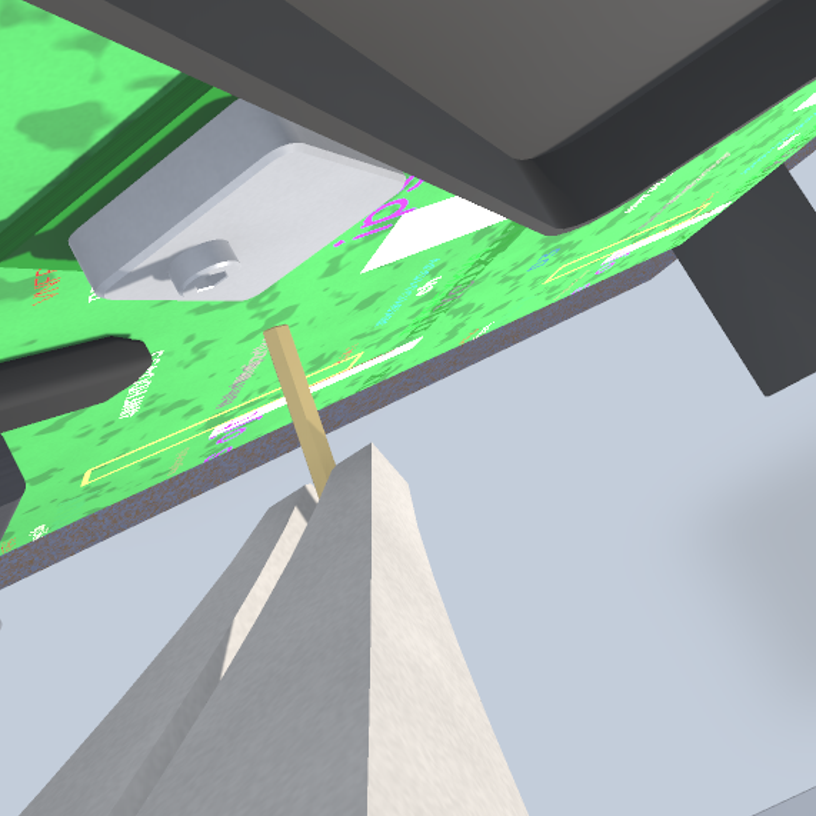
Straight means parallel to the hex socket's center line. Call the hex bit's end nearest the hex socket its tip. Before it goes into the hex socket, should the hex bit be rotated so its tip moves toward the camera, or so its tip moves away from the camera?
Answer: It should be rotated so its tip moves away from the camera.
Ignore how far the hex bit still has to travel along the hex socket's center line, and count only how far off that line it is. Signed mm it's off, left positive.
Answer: -4.2 mm
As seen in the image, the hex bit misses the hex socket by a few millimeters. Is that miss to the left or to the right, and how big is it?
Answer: To the right, 4.2 mm
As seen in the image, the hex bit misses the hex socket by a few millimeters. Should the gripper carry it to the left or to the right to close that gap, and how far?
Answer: To the left, 4.2 mm
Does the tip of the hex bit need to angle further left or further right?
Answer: Further left
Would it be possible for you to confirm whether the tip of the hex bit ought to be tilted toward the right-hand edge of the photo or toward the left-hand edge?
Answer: It ought to be tilted toward the left-hand edge.
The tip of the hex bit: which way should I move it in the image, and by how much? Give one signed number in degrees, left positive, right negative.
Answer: 10°
